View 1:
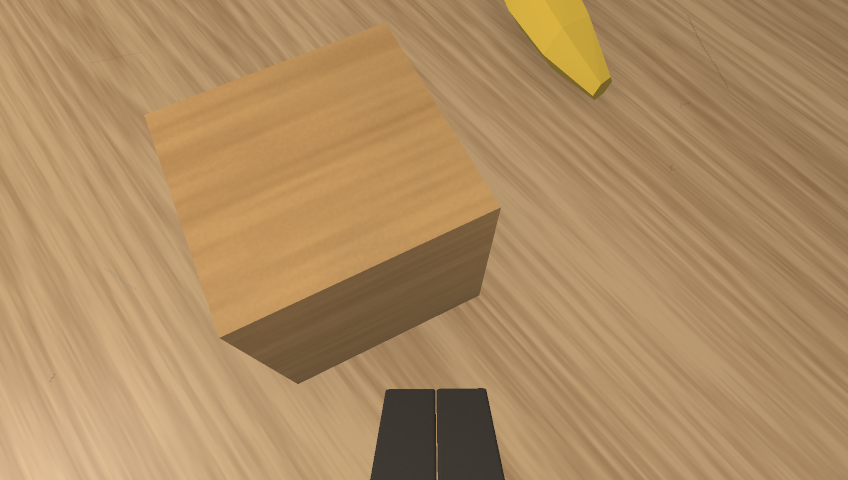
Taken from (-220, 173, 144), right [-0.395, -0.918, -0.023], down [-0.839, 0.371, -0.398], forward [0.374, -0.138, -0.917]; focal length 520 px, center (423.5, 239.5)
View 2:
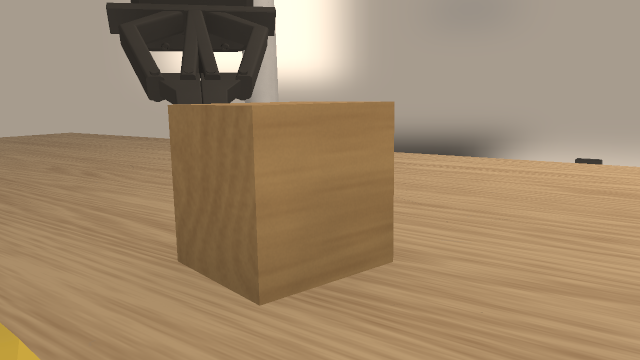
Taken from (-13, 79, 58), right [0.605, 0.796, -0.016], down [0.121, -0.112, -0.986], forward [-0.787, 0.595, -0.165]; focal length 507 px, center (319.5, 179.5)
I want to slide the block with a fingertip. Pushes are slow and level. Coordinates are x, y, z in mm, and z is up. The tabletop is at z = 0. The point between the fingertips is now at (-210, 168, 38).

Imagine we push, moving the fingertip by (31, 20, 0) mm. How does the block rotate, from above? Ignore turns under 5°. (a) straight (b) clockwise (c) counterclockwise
b

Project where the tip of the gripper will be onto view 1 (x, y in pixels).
(292, 305)

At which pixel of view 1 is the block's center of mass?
(337, 219)

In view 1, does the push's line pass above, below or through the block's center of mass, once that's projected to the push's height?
Below it

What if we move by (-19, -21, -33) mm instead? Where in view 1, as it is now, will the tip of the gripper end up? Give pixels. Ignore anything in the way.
(544, 459)

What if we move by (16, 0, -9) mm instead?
(406, 343)
